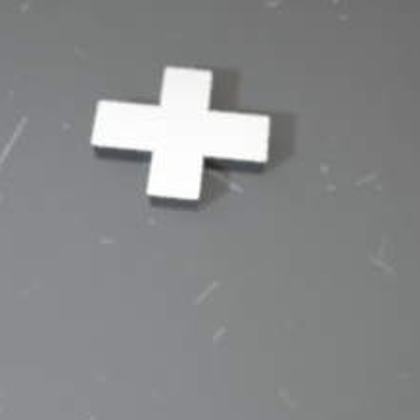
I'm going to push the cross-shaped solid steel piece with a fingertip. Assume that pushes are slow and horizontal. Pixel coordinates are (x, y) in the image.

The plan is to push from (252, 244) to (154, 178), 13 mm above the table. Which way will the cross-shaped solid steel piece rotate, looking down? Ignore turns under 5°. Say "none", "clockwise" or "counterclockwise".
clockwise
